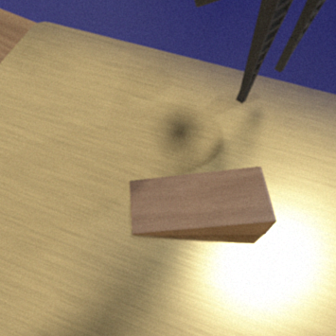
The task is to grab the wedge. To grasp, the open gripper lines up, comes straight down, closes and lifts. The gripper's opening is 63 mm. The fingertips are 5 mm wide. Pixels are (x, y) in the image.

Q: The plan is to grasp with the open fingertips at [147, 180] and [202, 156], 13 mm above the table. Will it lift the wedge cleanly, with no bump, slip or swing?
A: No
